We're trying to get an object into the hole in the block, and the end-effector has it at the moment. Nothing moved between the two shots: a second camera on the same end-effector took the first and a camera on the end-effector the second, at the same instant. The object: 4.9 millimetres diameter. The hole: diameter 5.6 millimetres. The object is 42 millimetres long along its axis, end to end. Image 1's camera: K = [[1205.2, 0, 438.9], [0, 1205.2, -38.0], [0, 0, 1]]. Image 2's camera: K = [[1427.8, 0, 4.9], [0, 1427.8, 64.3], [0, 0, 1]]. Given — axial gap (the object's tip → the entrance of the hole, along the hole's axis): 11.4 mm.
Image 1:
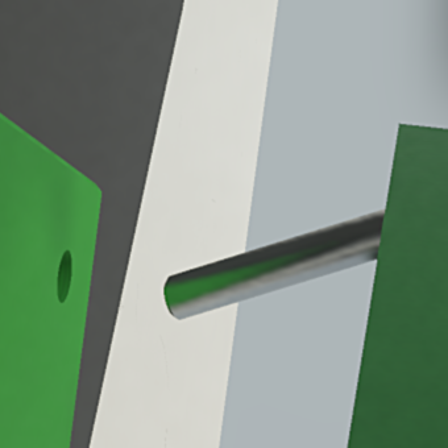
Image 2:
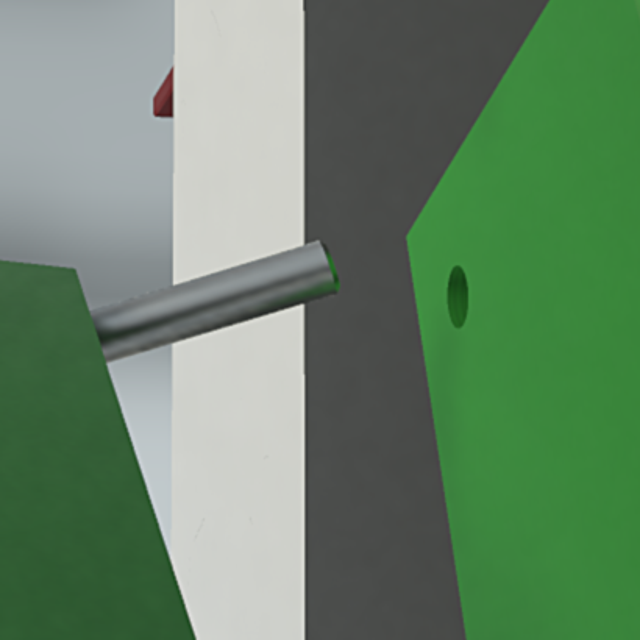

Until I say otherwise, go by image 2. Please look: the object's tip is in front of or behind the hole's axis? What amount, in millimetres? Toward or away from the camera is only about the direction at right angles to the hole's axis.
in front, 0.9 mm

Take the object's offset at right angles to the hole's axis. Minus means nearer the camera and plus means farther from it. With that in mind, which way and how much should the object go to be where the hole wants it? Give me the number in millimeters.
+0.9 mm

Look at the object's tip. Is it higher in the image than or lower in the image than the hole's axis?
higher

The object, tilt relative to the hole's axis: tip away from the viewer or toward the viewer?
toward

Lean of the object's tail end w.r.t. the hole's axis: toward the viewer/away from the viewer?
away

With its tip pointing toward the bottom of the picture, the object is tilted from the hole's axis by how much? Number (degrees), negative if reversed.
-19

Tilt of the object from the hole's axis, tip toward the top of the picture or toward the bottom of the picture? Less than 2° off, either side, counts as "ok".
up
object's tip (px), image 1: (171, 298)
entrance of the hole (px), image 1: (64, 276)
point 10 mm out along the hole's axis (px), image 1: (157, 279)
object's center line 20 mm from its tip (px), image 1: (342, 245)
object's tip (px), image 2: (332, 265)
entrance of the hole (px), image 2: (457, 296)
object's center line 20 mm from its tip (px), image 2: (117, 331)
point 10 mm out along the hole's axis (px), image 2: (346, 292)
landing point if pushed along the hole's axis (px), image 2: (461, 270)
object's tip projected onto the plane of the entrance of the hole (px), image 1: (66, 295)

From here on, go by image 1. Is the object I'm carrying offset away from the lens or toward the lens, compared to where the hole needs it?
It's offset away from the lens.
